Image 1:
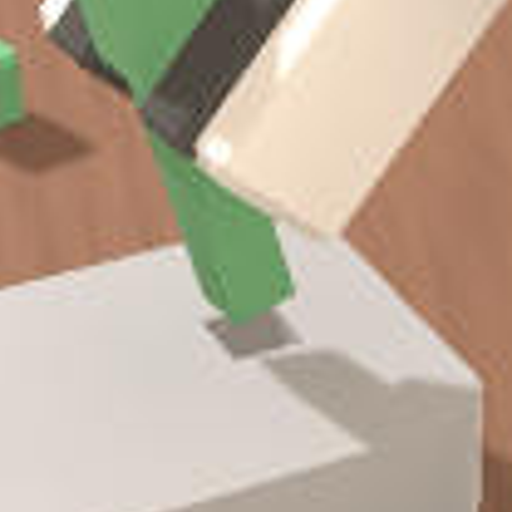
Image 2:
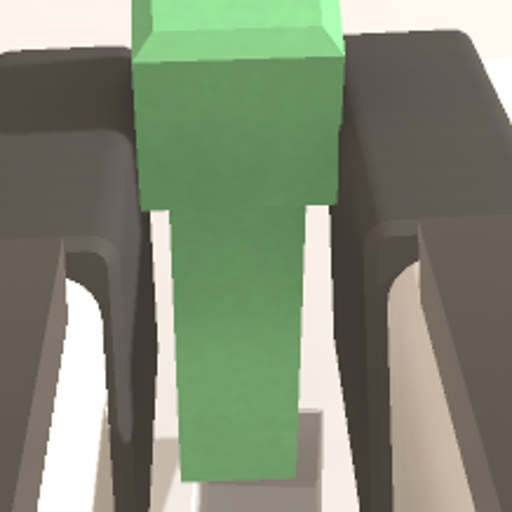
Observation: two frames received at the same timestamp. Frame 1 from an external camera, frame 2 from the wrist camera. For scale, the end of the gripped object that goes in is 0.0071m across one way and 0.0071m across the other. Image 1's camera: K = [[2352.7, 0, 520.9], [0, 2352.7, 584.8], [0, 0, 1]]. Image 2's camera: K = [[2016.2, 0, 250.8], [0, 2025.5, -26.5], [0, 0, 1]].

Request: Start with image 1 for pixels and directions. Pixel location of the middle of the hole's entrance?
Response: [254, 330]

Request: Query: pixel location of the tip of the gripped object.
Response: [250, 297]

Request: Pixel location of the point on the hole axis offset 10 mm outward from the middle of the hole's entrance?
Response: [250, 247]

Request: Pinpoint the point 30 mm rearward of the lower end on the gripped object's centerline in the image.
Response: [167, 48]

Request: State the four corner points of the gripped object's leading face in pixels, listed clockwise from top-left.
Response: [209, 298], [260, 269], [291, 296], [239, 326]

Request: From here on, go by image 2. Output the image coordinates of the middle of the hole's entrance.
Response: [257, 470]

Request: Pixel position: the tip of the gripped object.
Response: [236, 433]

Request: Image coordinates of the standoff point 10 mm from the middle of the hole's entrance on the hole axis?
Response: [255, 422]

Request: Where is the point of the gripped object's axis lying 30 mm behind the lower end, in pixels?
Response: [234, 127]

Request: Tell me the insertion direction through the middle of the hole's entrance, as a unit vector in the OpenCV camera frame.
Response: [0.01, 0.50, 0.87]

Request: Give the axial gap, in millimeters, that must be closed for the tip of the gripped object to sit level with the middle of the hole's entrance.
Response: 5.0 mm

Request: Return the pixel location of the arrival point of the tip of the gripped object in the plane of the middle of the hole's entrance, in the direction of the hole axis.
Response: [237, 456]

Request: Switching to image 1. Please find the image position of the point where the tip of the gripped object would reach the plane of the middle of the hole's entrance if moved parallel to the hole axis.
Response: [252, 338]

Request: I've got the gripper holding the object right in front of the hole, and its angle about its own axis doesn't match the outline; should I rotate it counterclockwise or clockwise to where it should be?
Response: Rotate it 5° clockwise.

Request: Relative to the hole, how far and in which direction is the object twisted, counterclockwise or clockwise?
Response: It's twisted 5° counterclockwise.

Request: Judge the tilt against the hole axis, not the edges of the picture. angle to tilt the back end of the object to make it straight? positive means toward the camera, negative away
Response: -5°

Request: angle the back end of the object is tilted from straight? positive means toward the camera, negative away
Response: +5°

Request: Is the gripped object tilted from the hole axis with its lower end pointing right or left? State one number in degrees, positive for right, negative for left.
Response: 13

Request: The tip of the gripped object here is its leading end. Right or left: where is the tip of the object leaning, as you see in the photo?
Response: right

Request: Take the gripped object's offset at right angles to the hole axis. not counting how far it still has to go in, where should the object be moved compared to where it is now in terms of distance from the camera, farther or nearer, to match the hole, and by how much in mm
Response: farther, 1.6 mm

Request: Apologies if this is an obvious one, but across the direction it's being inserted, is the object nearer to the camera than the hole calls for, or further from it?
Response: nearer
